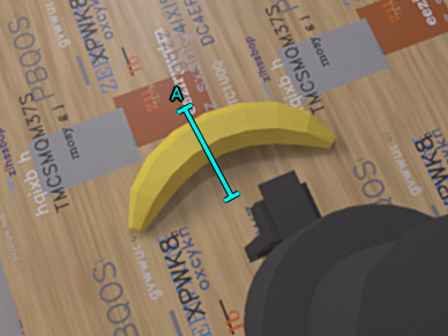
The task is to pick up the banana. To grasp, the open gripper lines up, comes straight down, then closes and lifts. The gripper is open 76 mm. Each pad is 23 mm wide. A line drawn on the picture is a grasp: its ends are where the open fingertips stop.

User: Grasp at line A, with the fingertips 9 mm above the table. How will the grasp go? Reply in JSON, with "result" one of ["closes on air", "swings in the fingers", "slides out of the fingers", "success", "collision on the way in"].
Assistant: {"result": "success"}
